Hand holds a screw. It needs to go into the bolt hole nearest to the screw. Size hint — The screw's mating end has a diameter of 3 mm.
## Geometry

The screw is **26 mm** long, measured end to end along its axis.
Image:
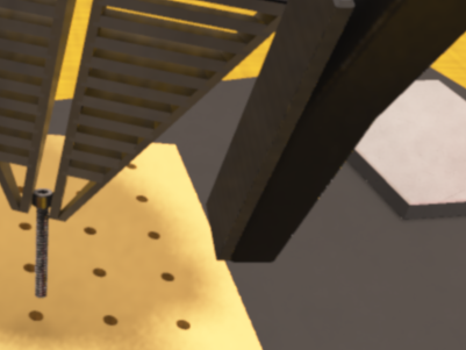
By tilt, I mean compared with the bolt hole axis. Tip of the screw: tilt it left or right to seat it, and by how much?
Left by 9°

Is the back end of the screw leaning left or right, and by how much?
Left, 9°

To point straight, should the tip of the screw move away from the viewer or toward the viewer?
away

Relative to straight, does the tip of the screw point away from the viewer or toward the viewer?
toward

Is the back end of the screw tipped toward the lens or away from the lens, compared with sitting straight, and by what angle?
Away from the lens, 9°

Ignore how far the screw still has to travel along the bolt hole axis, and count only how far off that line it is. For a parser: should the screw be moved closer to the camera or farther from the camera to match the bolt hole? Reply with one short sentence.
It should be moved closer to the camera.

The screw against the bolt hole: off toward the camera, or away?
away
